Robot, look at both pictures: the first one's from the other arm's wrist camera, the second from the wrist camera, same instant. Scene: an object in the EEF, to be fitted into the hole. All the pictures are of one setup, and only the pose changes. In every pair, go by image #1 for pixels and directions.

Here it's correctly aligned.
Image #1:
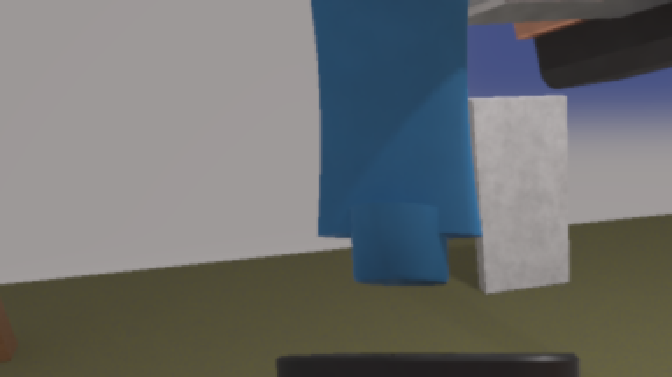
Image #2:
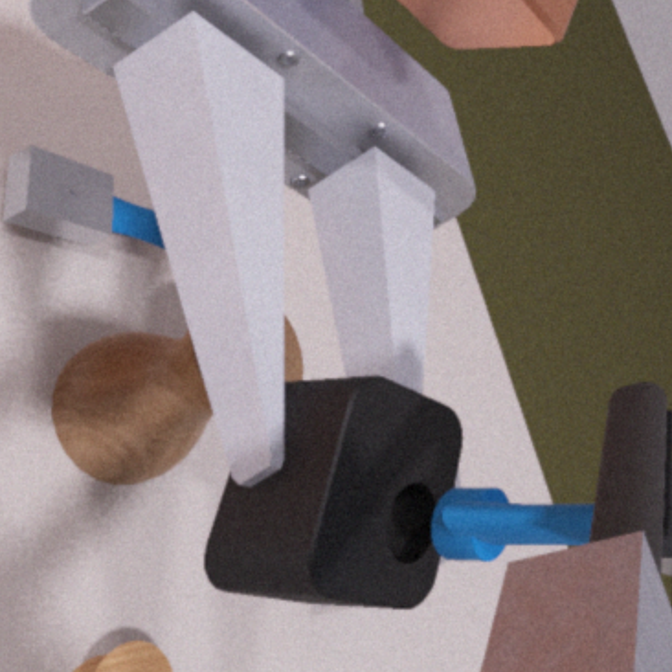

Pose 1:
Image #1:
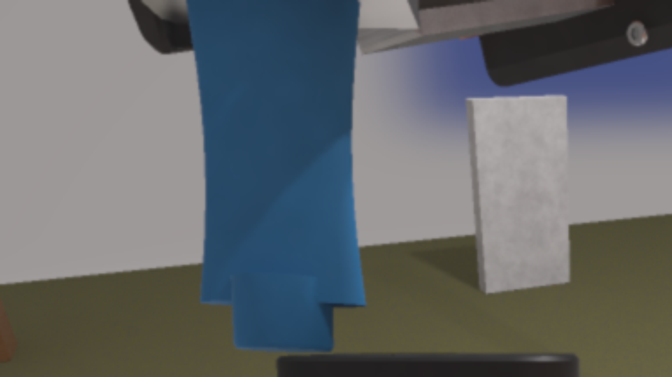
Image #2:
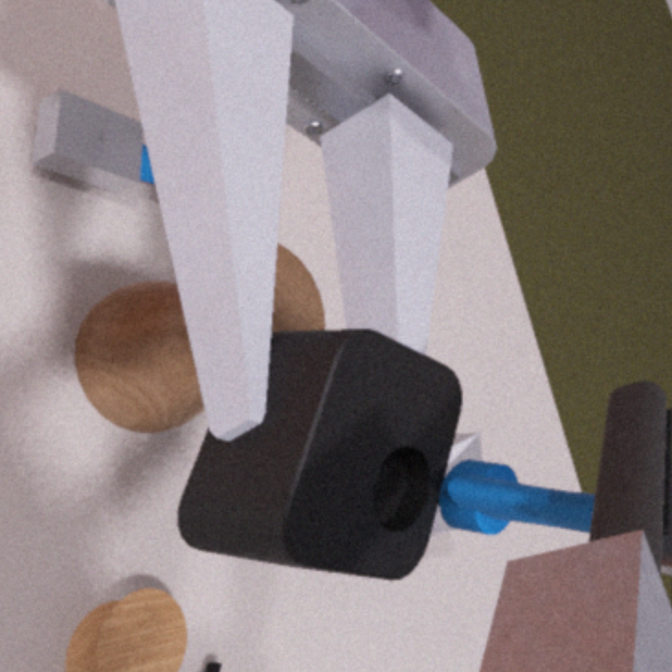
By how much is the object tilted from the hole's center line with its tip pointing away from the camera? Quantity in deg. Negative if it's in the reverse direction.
-3
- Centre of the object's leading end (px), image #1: [285, 350]
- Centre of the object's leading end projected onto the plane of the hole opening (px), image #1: [285, 354]

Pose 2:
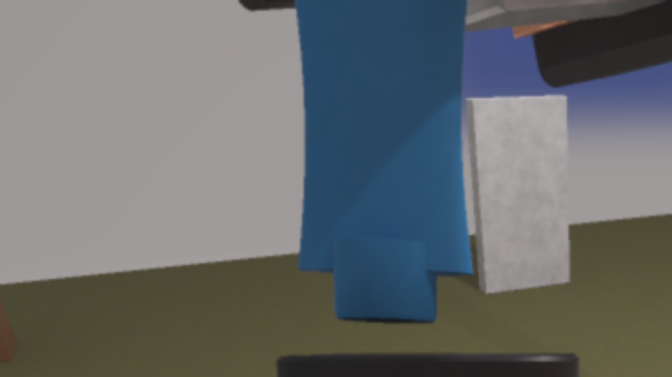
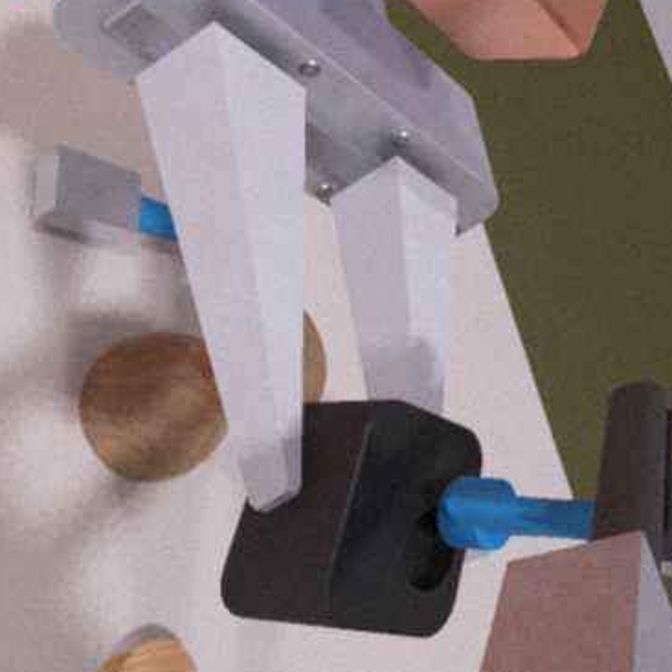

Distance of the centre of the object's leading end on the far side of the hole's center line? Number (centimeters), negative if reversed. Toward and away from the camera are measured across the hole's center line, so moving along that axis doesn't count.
-0.63

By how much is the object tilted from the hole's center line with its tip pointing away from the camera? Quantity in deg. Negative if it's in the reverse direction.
-1
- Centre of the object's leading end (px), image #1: [386, 320]
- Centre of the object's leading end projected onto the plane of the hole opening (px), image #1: [388, 354]

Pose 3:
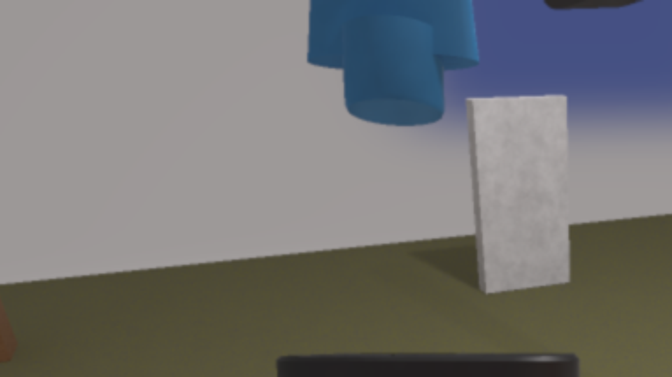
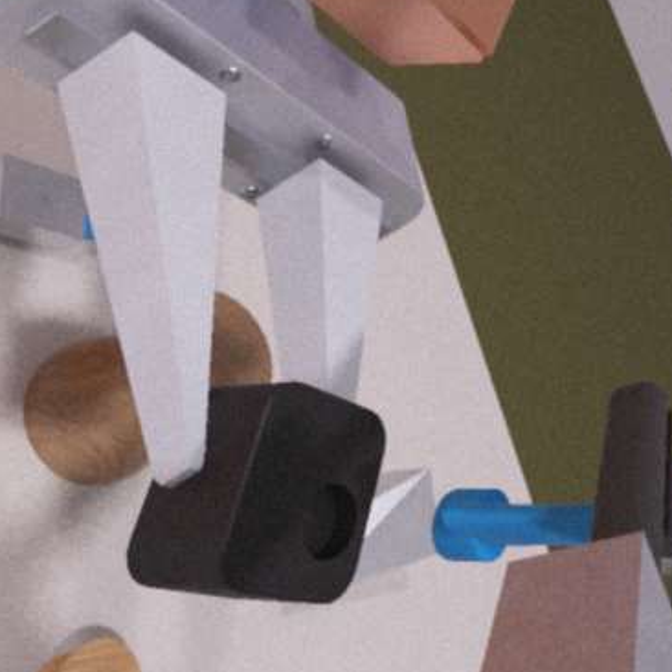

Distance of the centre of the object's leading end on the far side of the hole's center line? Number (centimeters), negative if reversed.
0.02

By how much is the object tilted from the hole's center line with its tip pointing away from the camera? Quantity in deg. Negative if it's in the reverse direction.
0
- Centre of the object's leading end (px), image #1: [395, 113]
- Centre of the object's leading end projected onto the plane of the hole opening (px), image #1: [405, 353]
